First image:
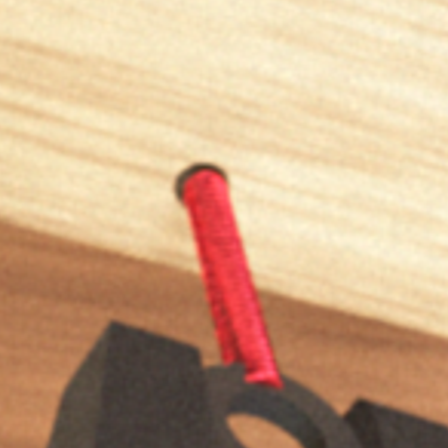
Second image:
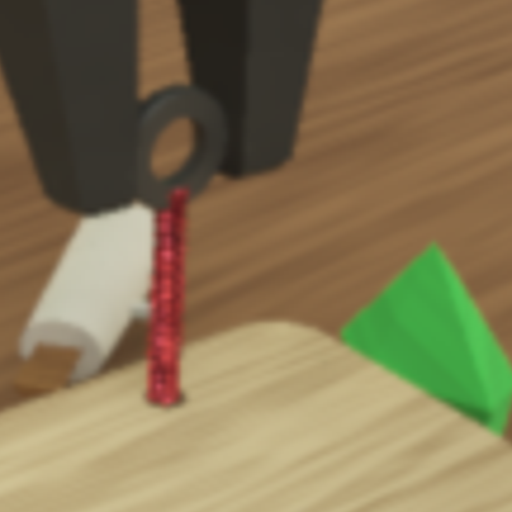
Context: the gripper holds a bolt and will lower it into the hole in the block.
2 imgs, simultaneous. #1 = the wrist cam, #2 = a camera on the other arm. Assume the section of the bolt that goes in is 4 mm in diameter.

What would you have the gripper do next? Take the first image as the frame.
It's lined up and straight, so guide it straight in.
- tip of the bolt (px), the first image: [205, 190]
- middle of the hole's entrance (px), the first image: [201, 187]
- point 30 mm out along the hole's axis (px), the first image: [263, 426]
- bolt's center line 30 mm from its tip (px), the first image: [266, 429]
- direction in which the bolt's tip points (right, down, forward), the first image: [-0.11, -0.42, 0.90]
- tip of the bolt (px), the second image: [163, 396]
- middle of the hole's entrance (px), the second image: [165, 397]
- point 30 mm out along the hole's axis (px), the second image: [174, 159]
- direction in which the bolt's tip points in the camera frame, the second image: [-0.01, 0.89, 0.46]
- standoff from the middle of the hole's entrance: 0.2 mm
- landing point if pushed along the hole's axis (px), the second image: [163, 397]
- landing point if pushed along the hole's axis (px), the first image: [204, 189]
